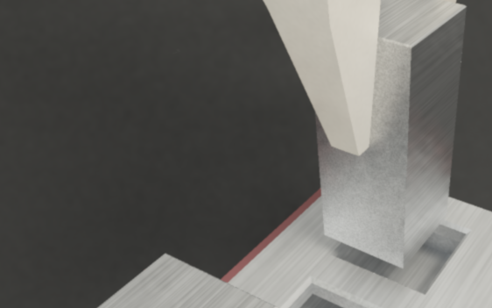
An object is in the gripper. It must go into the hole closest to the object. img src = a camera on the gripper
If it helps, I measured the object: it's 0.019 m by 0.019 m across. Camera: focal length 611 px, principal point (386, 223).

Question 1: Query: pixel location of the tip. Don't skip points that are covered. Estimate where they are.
(386, 226)
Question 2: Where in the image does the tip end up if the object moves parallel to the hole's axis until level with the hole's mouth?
(386, 241)
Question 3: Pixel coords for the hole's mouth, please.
(402, 242)
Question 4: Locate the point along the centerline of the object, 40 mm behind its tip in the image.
(388, 49)
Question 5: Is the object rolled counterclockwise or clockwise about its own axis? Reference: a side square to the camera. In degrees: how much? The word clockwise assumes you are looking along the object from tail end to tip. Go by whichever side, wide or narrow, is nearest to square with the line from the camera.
clockwise, 31 degrees
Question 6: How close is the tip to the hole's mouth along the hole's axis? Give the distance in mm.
5 mm
